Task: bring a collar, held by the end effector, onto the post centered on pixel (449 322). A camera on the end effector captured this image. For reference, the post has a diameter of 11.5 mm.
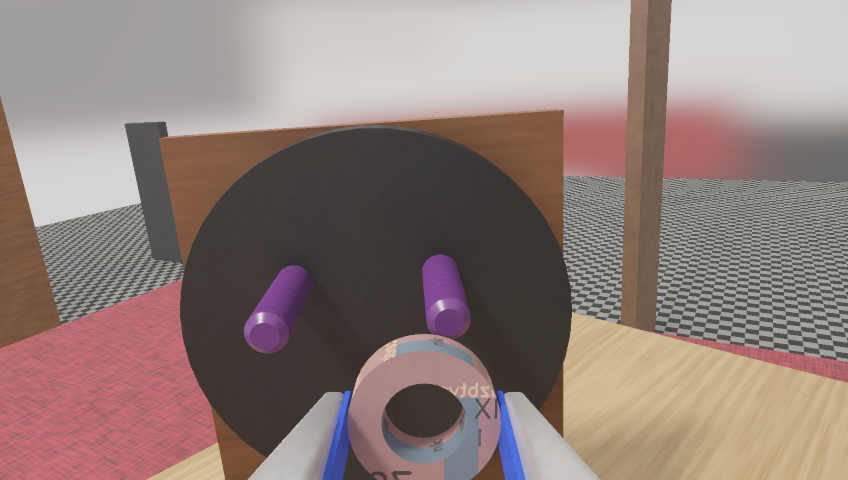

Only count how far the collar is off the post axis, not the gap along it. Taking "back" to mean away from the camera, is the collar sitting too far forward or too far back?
too far back
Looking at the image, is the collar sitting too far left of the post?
Yes
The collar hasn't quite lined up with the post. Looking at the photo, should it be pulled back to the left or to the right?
It should be pulled back to the right.
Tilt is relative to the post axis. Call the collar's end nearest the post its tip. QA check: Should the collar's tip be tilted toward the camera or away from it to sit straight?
The tip should be tilted 6° toward the camera.
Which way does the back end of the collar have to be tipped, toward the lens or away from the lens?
Away from the lens
